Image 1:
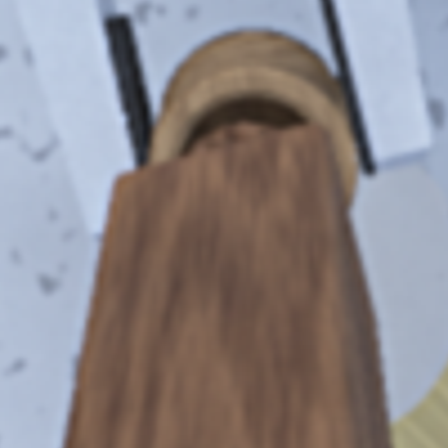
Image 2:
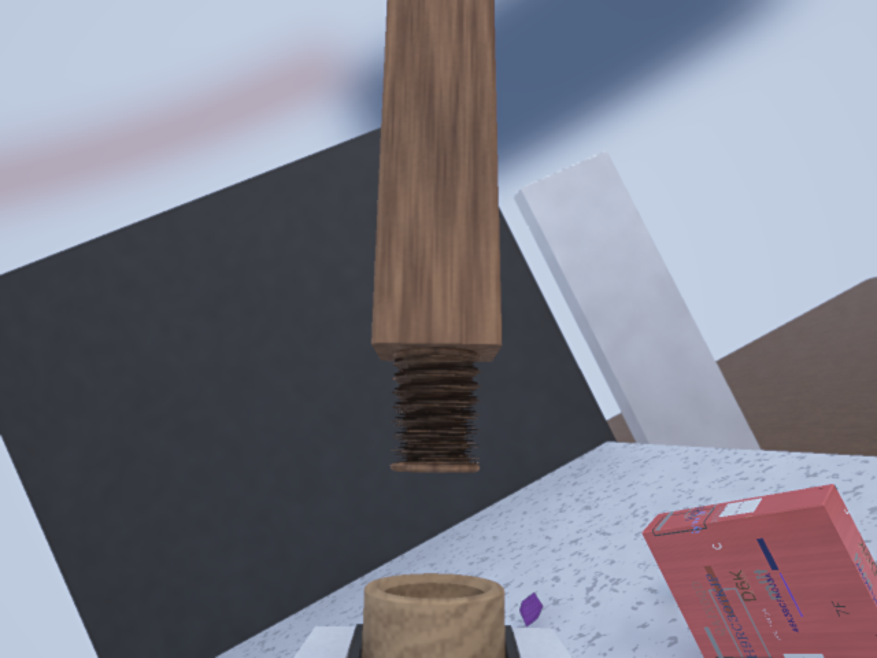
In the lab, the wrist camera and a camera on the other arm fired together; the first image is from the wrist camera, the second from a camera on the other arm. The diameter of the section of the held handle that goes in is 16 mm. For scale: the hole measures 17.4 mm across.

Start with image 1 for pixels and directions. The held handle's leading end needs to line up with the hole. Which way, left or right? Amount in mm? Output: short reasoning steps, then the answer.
Leading end at (246, 196), hole at (253, 174)
Gap along the axis ≈ 19.3 mm
Pushed straight in, it lands at (247, 148)
Its miss has a component of 5.9 px left
Scale that way ≈ 8.78 px/mm
Offset = 5.9 / 8.78 = 0.7 mm
Answer: 0.7 mm right
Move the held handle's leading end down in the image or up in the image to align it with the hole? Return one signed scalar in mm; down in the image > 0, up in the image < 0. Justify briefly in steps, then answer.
Leading end at (246, 196), hole at (253, 174)
Gap along the axis ≈ 19.3 mm
Pushed straight in, it lands at (247, 148)
Its miss has a component of 26.5 px up in the image
Scale that way ≈ 8.79 px/mm
Offset = 26.5 / 8.79 = 3.0 mm
Answer: 3.0
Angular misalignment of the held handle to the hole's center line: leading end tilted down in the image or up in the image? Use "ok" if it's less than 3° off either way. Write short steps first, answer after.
Leading end at (246, 196)
50 mm back along its center line: (242, 369)
If it were straight, that would be at (242, 369)
The difference has a component of 0.0 px down in the image
At about 12.34 px/mm, that's 0.0 / 12.34 = 0.0 mm
Its tail end leans asin(0.0 / 50) = 0° that way
Answer: ok
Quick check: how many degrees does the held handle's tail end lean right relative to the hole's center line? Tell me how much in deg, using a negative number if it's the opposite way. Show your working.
Leading end at (246, 196)
50 mm back along its center line: (242, 369)
If it were straight, that would be at (242, 369)
The difference has a component of 0.0 px left
At about 12.32 px/mm, that's 0.0 / 12.32 = 0.0 mm
Its tail end leans asin(0.0 / 50) = 0° that way
Answer: 0
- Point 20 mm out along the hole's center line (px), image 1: (252, 226)
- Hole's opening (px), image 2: (434, 585)
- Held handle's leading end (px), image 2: (435, 471)
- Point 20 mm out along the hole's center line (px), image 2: (435, 466)
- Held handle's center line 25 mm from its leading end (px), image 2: (436, 328)
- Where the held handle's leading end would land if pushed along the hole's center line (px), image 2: (433, 589)
